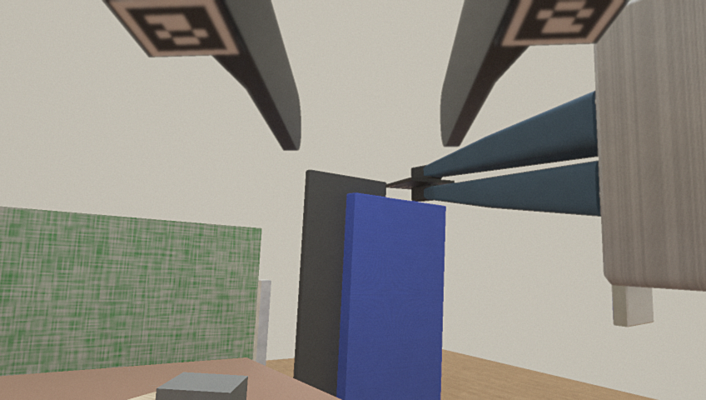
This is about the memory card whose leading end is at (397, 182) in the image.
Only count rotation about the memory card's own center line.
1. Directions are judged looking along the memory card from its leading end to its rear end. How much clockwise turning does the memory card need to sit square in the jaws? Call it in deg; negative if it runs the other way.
+4

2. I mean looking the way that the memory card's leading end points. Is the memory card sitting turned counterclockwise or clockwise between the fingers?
clockwise

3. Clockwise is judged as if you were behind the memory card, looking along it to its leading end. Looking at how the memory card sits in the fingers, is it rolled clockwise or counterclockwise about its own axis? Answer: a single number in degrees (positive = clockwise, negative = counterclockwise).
+4
